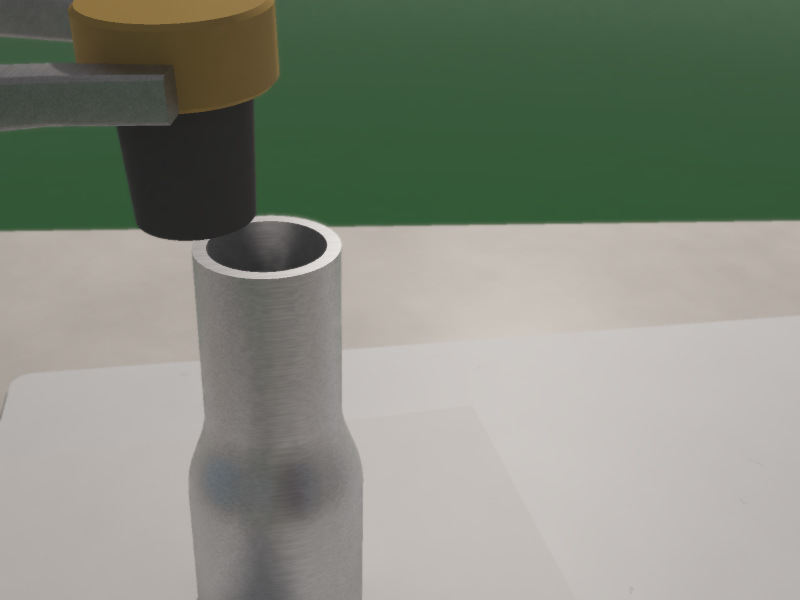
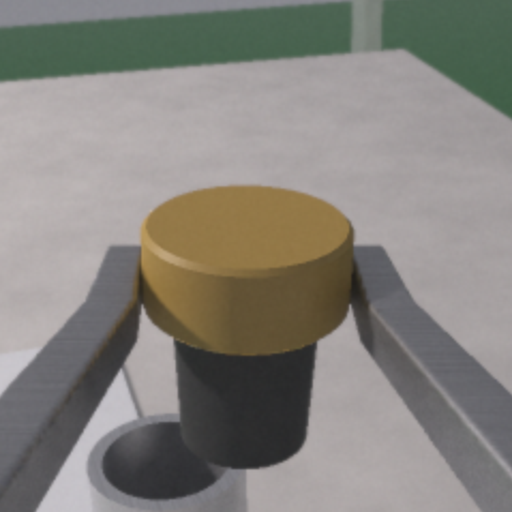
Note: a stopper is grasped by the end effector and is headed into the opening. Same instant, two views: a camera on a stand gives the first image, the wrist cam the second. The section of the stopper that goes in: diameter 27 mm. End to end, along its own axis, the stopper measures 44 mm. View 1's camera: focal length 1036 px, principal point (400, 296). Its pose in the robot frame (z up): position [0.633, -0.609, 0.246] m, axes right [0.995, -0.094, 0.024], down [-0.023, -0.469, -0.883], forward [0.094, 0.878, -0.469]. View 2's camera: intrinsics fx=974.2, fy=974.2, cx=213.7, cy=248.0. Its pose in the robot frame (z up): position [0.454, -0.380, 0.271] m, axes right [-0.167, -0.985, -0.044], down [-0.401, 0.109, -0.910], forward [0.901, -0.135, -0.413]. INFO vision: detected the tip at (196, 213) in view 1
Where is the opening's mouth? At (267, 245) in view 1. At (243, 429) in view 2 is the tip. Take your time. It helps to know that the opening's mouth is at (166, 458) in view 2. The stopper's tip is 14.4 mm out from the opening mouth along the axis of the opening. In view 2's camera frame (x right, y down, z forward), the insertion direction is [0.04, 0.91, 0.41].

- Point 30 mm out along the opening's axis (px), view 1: (261, 118)
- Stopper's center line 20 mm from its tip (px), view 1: (186, 122)
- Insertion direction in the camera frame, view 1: [-0.02, 0.88, 0.47]
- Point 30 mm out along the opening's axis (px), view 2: (156, 335)
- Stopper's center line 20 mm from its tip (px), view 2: (245, 341)
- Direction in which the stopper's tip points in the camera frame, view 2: [0.00, 0.90, 0.43]
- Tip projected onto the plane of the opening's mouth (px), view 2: (246, 488)
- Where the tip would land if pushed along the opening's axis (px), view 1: (201, 275)
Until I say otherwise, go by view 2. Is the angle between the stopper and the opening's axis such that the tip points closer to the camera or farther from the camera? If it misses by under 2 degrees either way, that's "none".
none
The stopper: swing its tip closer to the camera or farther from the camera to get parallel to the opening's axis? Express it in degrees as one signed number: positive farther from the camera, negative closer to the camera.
-1
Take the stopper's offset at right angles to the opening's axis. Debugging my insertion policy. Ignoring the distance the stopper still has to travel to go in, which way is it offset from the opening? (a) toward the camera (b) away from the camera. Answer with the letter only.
a
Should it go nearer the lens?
No
